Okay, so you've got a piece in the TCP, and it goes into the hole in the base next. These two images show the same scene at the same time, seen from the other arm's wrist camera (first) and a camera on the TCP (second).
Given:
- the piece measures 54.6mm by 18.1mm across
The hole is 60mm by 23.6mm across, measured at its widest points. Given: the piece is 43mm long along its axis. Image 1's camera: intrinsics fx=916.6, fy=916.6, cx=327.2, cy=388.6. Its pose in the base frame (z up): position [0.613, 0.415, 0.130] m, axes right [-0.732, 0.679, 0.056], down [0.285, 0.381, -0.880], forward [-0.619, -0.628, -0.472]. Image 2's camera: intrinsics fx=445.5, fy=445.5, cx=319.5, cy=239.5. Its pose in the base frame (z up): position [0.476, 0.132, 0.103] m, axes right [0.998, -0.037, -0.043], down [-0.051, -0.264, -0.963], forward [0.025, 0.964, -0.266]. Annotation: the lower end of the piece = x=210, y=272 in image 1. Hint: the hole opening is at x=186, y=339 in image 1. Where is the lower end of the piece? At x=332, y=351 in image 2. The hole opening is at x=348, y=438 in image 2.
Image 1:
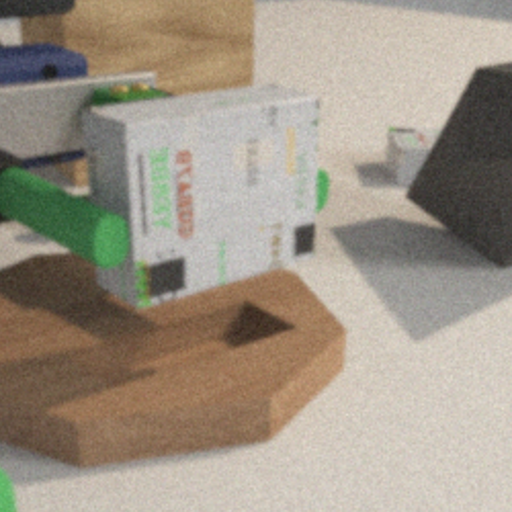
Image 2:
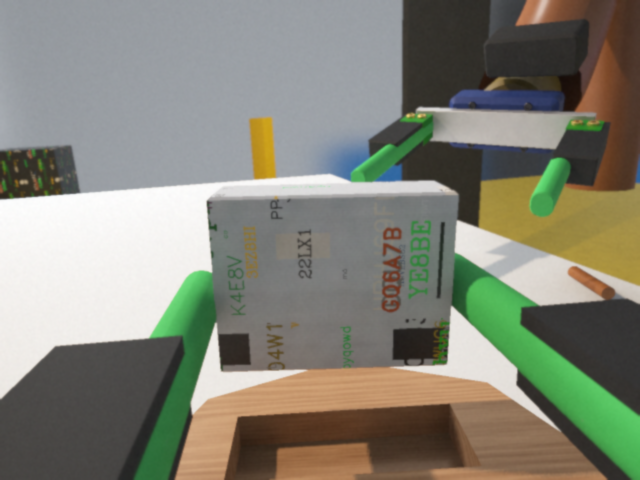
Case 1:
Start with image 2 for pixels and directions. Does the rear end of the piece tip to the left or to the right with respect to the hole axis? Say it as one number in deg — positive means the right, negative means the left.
1.4
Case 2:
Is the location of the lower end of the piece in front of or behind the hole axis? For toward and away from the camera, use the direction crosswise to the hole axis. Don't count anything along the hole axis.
behind
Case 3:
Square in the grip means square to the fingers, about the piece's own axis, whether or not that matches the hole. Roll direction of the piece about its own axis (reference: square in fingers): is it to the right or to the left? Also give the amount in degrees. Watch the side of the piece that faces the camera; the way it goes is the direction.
left, 4.1°
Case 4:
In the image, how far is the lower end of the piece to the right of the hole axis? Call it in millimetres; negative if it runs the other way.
-3.3
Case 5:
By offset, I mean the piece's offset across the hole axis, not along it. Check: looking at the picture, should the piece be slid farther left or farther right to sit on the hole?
Farther right
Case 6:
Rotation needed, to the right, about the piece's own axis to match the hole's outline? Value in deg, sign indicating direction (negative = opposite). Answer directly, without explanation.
0.4
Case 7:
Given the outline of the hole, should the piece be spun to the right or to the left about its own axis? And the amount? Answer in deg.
right, 0.4°
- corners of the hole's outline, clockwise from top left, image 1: x=63, y=353, x=246, y=300, x=298, y=327, x=111, y=388
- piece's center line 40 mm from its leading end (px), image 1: x=206, y=113
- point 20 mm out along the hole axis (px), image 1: x=184, y=270
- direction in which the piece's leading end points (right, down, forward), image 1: [-0.04, 0.87, 0.49]
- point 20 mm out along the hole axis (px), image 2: x=346, y=370
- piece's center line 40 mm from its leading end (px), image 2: x=330, y=199
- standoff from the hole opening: 21.1 mm
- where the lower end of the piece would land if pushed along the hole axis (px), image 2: x=335, y=420
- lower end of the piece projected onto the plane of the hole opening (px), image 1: x=211, y=346
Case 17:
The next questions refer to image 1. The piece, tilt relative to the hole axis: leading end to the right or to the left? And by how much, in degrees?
right, 1.2°
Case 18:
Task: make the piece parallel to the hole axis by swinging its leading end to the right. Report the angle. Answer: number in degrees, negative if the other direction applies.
-1.2
